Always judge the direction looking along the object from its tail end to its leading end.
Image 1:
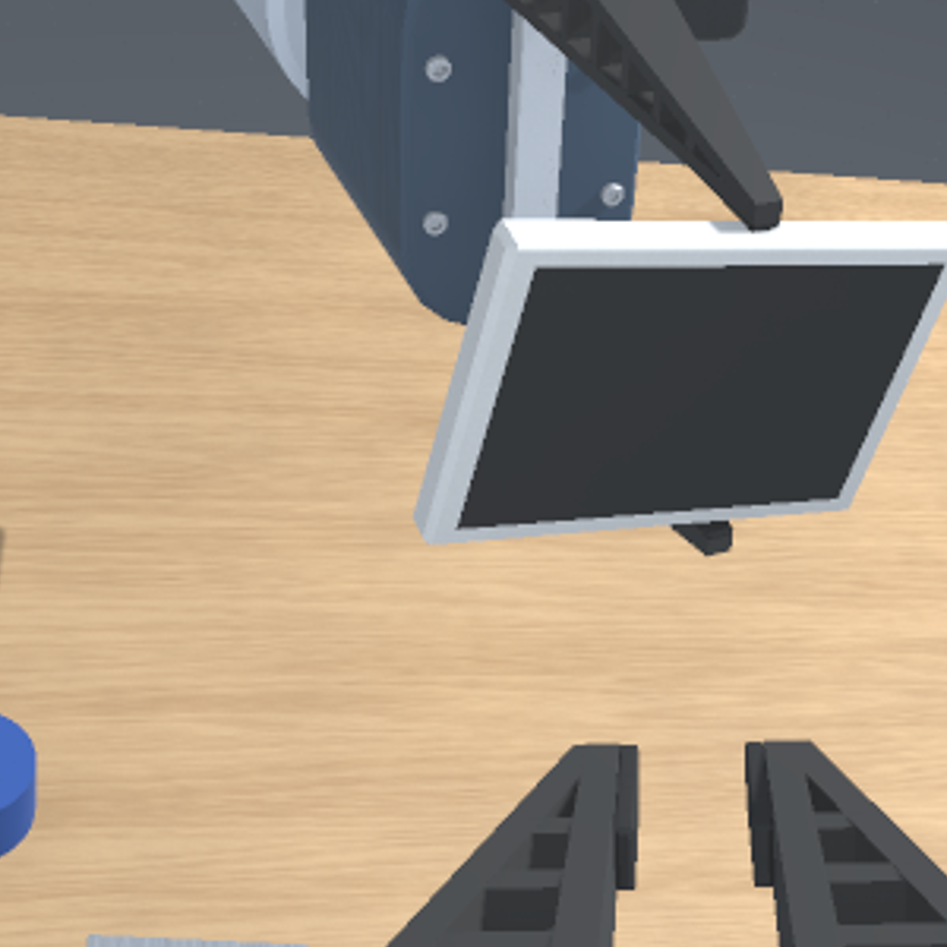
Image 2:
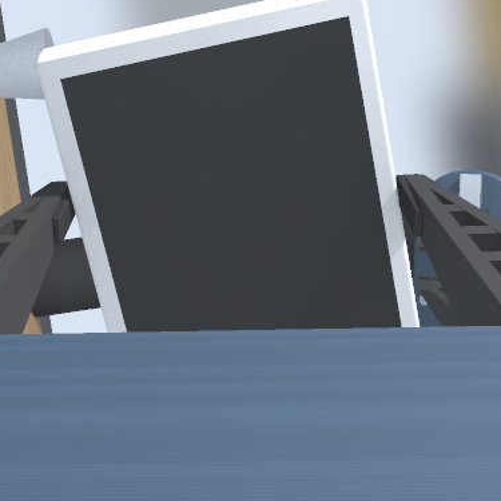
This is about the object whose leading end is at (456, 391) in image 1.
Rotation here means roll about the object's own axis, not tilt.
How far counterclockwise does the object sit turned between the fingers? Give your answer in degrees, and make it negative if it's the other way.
+5
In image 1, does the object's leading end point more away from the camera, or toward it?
Toward
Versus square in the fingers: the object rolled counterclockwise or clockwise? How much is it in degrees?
Counterclockwise, 5 degrees
